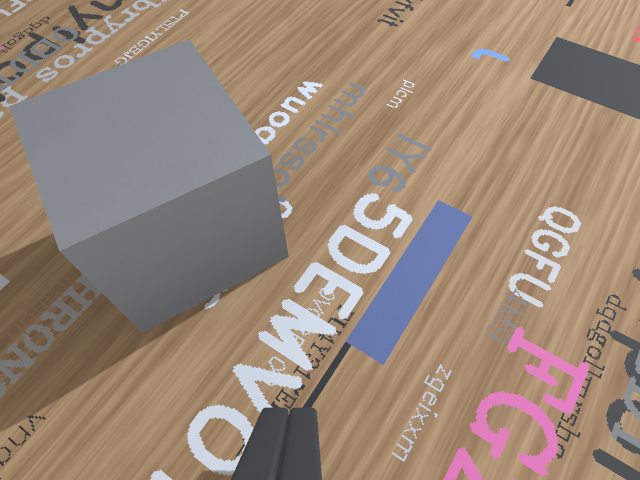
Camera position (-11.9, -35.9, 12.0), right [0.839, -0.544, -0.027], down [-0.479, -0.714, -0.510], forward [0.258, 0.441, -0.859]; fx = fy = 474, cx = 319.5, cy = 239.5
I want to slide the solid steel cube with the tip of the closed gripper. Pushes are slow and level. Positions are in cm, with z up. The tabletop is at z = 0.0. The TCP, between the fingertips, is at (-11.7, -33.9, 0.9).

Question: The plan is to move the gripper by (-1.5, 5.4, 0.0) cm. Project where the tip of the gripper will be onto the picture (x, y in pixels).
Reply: (137, 279)

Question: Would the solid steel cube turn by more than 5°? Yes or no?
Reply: Yes
